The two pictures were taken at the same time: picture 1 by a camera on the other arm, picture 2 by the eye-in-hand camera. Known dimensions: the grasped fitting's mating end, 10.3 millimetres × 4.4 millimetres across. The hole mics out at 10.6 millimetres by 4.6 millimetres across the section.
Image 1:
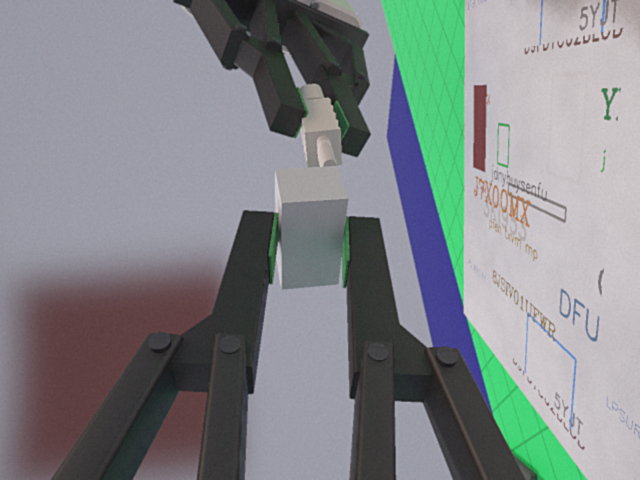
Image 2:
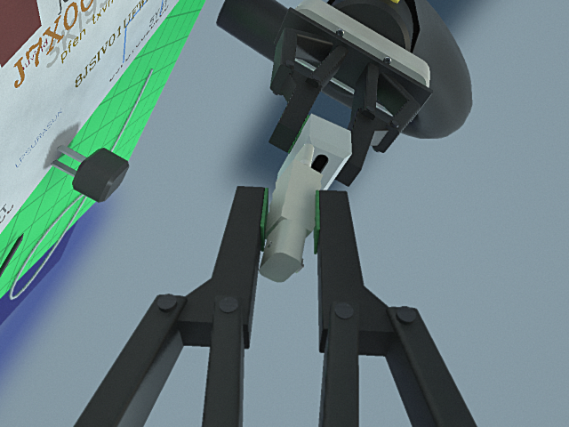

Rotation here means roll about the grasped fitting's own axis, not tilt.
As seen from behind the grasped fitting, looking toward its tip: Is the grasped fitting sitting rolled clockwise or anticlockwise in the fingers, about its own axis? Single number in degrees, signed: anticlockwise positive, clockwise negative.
-28
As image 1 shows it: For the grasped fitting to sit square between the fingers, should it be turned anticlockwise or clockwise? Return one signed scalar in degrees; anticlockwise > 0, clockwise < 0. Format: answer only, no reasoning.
-28
